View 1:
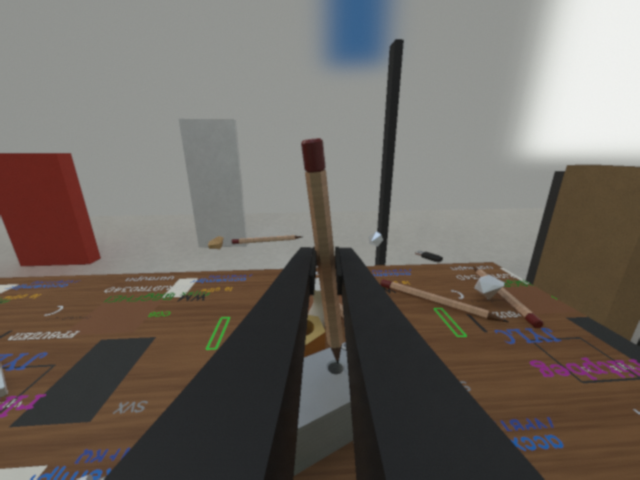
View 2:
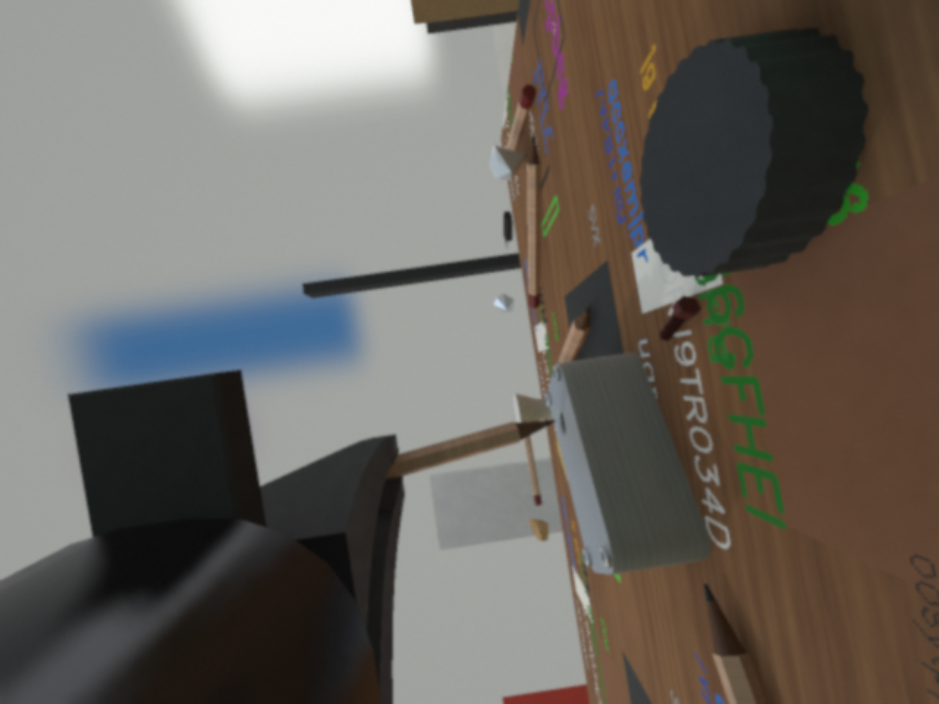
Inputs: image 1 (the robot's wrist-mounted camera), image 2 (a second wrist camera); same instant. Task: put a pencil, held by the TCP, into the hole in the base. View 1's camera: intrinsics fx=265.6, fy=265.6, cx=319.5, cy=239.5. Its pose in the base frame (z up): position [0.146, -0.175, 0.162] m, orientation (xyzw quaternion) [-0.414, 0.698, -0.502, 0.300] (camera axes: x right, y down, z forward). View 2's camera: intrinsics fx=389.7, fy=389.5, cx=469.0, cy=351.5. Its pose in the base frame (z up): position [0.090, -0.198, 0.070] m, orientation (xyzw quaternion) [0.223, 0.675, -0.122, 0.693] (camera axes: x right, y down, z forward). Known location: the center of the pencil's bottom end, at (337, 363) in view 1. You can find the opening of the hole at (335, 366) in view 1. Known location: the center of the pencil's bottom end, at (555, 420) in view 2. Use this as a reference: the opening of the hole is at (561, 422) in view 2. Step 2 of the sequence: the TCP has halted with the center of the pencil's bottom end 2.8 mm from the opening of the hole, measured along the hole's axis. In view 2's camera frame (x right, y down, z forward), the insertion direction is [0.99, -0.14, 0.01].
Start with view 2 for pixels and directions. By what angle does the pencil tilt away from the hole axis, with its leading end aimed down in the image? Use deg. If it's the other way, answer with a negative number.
-7
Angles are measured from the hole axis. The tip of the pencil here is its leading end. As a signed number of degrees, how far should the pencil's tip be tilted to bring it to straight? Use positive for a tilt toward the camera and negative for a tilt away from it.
+4°
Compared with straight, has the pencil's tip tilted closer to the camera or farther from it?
Farther from the camera.
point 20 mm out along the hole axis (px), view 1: (336, 340)
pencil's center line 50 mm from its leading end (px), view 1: (330, 298)
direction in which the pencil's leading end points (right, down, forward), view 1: [0.11, 0.91, 0.41]
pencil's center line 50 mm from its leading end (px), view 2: (445, 452)
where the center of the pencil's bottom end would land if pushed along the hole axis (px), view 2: (561, 419)
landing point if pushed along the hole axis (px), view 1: (337, 367)
